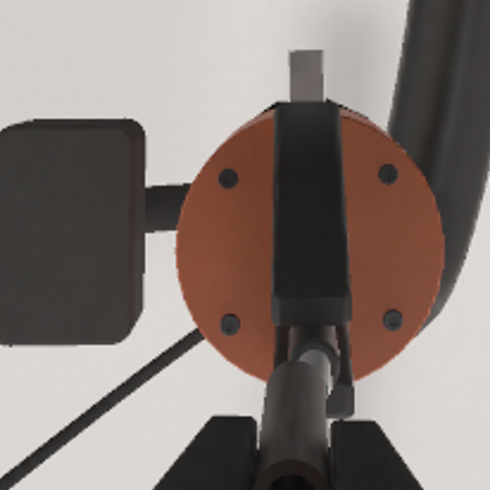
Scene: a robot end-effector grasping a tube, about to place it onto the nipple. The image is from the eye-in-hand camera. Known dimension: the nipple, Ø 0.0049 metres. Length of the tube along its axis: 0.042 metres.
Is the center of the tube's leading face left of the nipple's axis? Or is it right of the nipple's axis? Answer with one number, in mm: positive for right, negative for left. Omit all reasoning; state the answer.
-2.6

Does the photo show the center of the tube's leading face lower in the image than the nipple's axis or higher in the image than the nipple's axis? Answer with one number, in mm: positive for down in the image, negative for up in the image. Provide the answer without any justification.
0.1
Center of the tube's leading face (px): [295, 390]
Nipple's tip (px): [314, 390]
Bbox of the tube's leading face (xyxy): [265, 359, 324, 422]
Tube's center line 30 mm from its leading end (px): [292, 463]

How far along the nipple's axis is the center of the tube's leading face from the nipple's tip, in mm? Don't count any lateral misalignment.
Unclear when looking along the axis: about 0 to 11 mm. A side view would settle it.
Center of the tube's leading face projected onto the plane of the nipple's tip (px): [295, 390]
